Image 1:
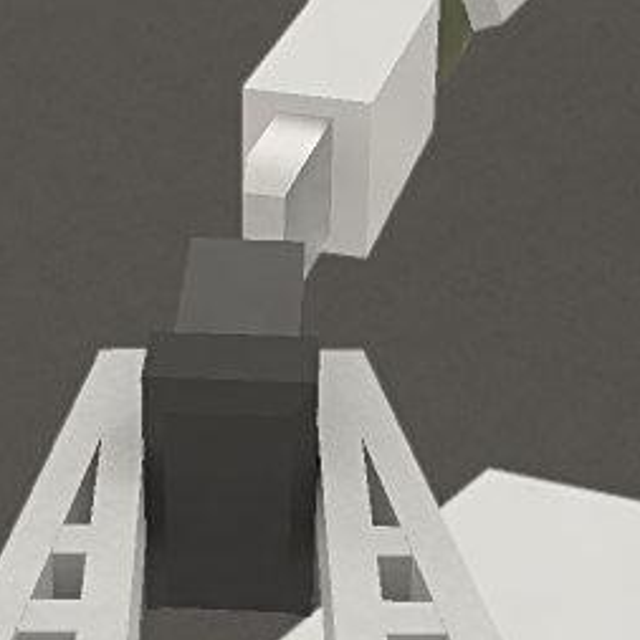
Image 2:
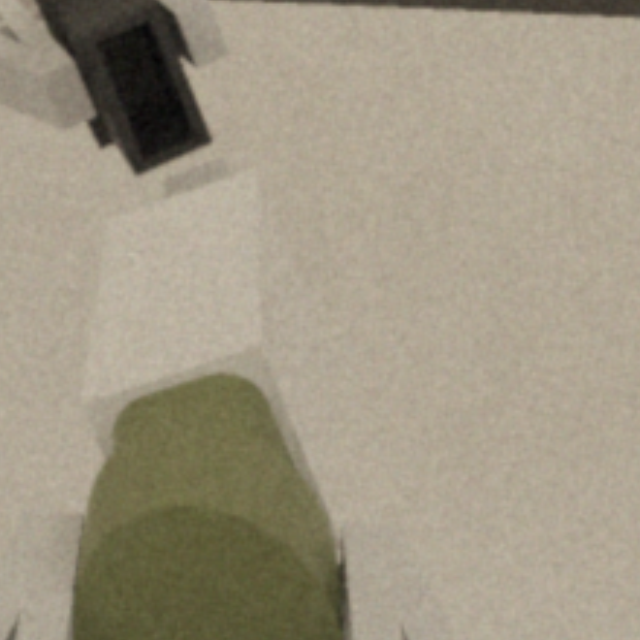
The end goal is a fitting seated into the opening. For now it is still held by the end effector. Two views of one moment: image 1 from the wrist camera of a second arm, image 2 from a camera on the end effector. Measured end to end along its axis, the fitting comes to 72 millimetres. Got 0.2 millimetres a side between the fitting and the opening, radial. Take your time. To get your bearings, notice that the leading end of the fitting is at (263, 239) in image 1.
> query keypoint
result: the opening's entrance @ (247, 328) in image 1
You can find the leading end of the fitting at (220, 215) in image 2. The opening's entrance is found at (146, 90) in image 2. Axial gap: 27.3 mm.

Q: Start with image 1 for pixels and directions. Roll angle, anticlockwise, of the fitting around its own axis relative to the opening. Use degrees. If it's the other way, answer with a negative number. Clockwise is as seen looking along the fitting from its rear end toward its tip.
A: -0.1

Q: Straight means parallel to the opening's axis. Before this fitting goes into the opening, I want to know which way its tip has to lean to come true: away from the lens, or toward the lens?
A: Toward the lens

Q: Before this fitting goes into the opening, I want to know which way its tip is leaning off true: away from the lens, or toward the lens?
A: Away from the lens

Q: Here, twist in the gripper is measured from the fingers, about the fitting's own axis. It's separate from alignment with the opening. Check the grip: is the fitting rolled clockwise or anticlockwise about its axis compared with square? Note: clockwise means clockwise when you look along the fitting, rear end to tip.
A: anticlockwise

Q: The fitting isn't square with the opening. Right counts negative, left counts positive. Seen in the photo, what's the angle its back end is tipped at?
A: -13.7°

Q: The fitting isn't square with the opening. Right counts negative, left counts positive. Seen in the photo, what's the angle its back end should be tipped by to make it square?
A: 13.7°

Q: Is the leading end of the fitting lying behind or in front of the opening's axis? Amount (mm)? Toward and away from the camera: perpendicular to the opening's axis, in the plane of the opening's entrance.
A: behind, 6 mm

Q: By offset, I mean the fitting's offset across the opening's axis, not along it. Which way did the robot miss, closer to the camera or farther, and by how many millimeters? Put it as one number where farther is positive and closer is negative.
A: +6 mm
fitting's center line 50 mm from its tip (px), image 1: (380, 55)
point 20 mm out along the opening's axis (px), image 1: (258, 221)
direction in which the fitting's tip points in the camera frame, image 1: [-0.31, 0.42, -0.85]
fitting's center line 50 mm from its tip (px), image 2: (213, 476)
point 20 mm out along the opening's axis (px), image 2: (185, 141)
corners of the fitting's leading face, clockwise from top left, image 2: (181, 177), (222, 163), (258, 253), (218, 266)
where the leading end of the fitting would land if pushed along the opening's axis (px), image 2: (164, 138)
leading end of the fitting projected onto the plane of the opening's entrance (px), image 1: (249, 386)

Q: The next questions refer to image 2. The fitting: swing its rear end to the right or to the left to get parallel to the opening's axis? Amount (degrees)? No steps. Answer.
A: right, 13.0°

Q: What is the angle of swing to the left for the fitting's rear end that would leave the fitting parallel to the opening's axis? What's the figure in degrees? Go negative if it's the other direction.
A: -13.0

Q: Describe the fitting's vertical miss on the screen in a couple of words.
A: Too far down
